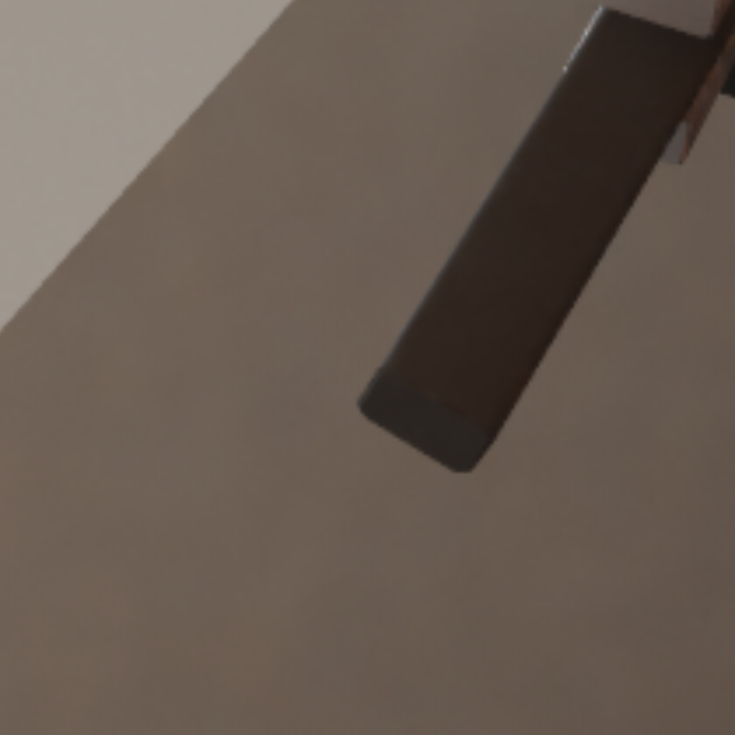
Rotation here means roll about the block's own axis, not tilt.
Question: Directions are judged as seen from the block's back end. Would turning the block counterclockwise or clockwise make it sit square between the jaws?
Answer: clockwise
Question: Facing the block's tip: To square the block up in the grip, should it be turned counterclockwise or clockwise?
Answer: counterclockwise
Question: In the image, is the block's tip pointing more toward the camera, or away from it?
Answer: toward
